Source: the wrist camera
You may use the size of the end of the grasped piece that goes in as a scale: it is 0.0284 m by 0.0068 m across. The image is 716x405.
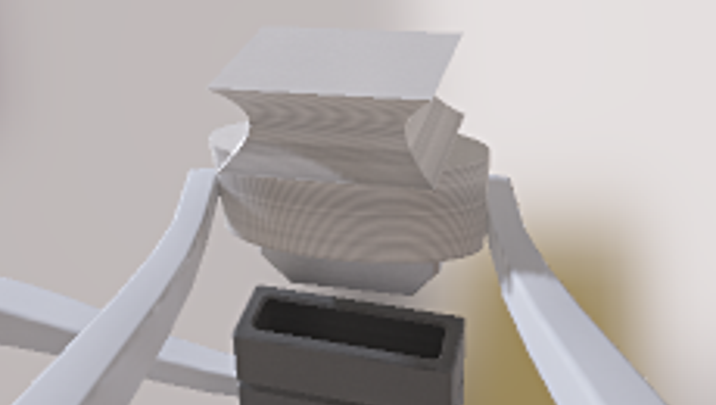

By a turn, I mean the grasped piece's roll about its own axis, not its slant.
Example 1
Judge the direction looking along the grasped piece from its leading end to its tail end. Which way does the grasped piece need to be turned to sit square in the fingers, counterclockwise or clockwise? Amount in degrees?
clockwise, 15°
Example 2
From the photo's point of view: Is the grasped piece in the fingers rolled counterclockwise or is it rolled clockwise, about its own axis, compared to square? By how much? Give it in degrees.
clockwise, 15°
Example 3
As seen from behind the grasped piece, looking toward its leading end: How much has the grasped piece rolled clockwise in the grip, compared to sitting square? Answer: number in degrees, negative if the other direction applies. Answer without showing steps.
+15
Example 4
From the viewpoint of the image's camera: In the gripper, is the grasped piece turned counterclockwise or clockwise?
clockwise
